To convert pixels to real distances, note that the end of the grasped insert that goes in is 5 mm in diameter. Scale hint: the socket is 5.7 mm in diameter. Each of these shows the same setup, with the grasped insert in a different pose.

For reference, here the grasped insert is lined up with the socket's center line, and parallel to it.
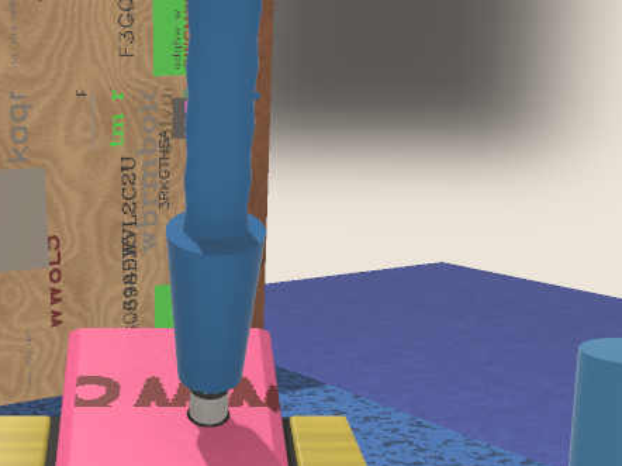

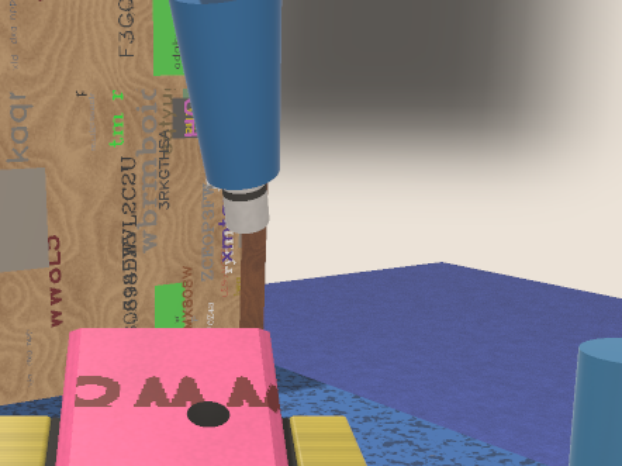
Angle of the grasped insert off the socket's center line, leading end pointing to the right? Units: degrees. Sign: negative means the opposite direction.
8
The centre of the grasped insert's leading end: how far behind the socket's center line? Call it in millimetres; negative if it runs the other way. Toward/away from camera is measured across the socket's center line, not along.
0.6
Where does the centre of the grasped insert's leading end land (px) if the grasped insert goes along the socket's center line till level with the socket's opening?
x=236, y=412
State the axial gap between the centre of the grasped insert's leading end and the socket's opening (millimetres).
27.1 mm

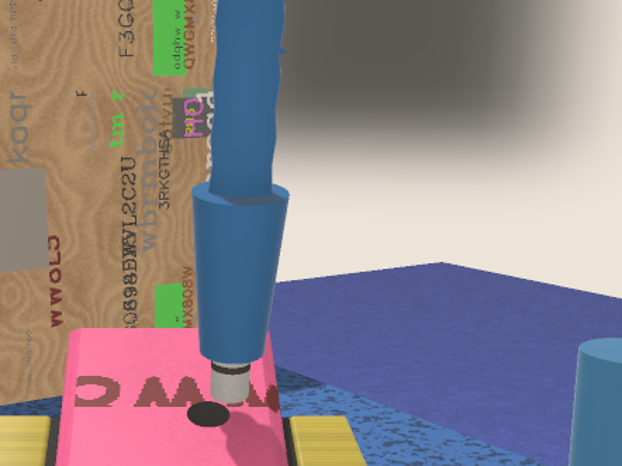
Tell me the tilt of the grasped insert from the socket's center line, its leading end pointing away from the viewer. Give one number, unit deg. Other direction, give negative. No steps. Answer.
-11
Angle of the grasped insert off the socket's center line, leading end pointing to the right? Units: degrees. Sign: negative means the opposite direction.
0
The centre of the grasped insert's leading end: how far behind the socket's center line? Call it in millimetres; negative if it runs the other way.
0.6
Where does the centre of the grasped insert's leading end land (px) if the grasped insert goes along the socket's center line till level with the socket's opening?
x=228, y=412
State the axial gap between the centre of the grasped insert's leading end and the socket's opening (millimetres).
2.7 mm

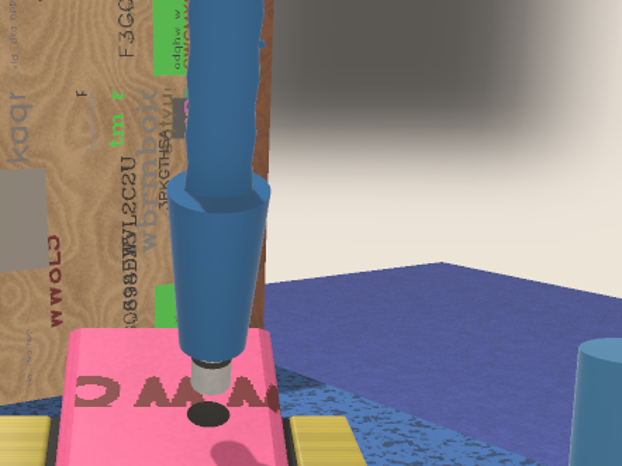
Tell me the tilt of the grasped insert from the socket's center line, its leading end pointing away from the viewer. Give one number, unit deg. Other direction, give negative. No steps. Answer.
0
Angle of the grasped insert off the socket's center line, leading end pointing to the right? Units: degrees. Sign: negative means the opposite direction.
0
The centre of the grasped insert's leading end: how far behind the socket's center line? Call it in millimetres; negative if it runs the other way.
-2.0
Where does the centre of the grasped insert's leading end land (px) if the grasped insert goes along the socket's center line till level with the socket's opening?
x=209, y=423
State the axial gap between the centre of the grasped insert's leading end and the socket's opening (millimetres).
6.2 mm

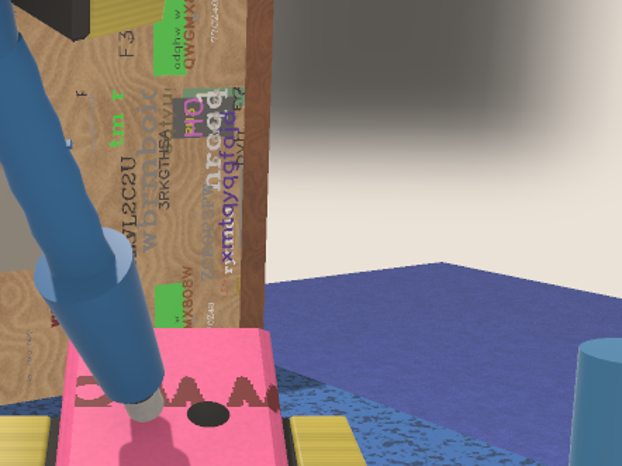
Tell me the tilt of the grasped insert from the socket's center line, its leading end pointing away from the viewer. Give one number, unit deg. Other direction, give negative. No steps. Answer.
15
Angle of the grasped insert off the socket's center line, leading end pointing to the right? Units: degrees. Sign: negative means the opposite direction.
15
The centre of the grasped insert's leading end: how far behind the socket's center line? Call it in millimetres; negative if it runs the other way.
-0.6
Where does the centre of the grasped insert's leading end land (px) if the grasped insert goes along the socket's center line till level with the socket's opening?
x=146, y=415
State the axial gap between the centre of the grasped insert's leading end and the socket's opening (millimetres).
1.4 mm

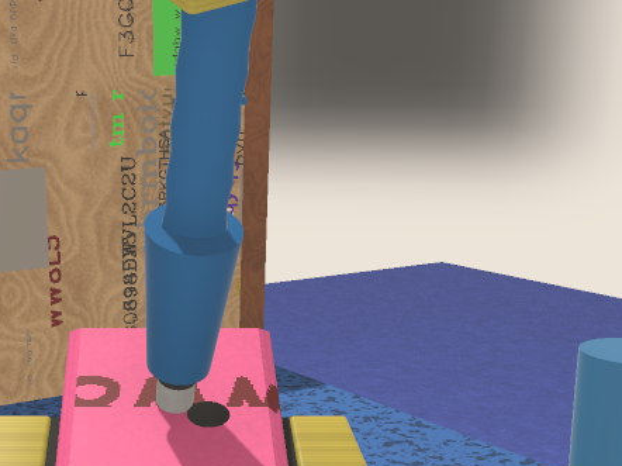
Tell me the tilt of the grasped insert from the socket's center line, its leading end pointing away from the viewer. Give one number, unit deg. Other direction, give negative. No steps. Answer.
4
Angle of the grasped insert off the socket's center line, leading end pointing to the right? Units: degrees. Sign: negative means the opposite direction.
-4
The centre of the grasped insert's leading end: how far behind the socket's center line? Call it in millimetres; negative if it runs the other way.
2.1
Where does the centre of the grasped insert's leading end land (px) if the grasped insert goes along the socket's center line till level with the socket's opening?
x=174, y=403
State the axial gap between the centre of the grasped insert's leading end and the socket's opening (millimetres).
0.4 mm

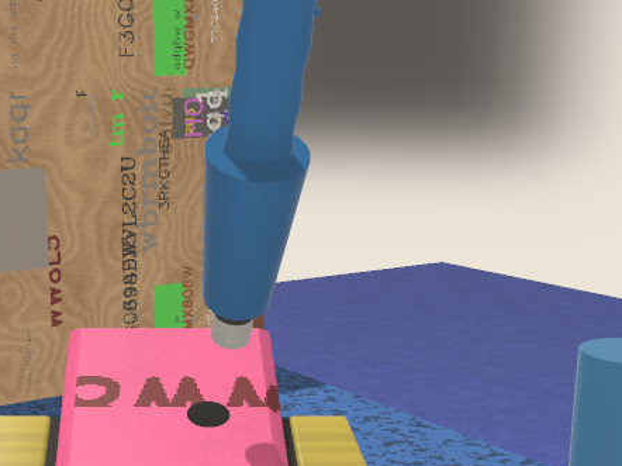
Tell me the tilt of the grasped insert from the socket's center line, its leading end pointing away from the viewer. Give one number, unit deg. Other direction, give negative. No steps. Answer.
8
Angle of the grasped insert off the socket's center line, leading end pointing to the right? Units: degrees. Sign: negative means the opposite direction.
-4
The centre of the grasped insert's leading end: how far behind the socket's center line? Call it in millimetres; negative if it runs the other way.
2.2
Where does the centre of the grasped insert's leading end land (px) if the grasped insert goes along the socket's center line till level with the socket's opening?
x=227, y=404
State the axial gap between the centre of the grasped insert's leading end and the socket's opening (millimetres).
10.6 mm

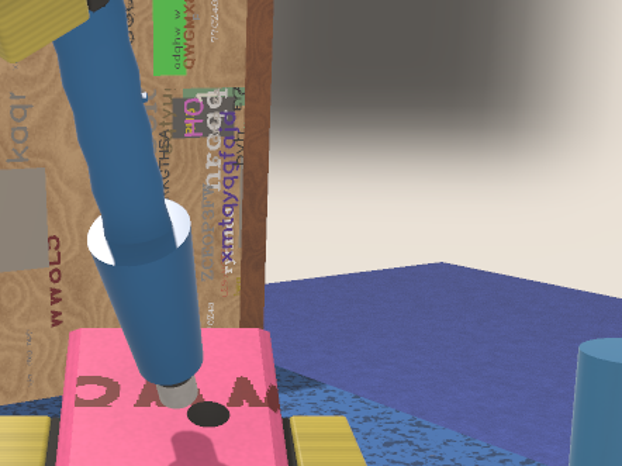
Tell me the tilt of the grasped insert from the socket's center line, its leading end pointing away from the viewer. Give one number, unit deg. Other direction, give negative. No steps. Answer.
11
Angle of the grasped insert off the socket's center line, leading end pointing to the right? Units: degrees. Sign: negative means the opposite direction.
10
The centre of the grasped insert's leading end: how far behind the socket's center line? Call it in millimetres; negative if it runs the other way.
-1.7
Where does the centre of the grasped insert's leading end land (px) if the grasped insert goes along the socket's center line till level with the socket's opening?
x=178, y=421
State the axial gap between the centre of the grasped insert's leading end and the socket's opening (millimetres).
4.2 mm
